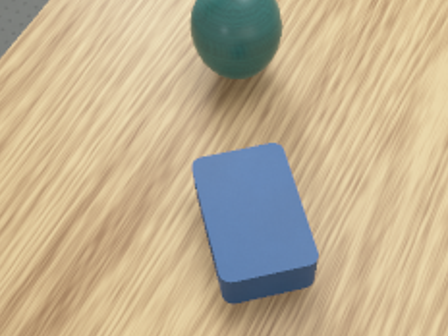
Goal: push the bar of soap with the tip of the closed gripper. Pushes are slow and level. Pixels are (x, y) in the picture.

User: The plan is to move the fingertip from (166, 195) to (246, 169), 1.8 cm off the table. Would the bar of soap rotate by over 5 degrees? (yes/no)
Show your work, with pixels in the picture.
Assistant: In the picture, it goes mostly right.
The center of mass is at (253, 222). Projected to the push's height, it's at (253, 216).
The push's line passes above the center of mass.
Pushing right, above the center of mass, turns it clockwise.
Answer: yes
